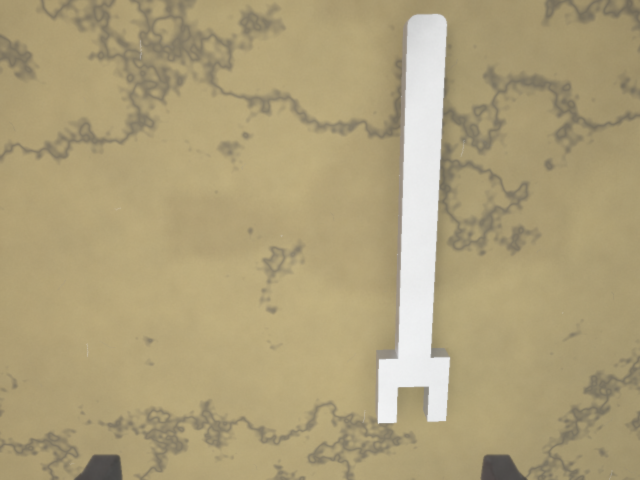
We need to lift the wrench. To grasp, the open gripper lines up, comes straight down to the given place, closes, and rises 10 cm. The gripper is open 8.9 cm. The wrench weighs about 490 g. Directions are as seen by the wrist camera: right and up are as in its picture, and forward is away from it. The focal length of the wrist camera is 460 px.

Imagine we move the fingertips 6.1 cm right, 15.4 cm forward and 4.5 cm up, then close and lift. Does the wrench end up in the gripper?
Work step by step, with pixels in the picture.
Open fingertips: [340, 258] and [492, 260]
Their height above the table: 0.8 cm
Way in: clear.
The fingers overlap it by 0.4 cm from their tips.
Width at the pads: 1.9 cm
Once gripped, the pads press on it head-on.
Weight: about 490 g
Center of mass: [415, 258], 0.0 cm horizontally from the middle of where it's gripped
The pads can hold that.
Answer: Yes

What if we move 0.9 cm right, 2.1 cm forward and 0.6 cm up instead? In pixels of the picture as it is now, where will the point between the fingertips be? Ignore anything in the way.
[337, 411]

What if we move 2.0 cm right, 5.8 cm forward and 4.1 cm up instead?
[361, 280]
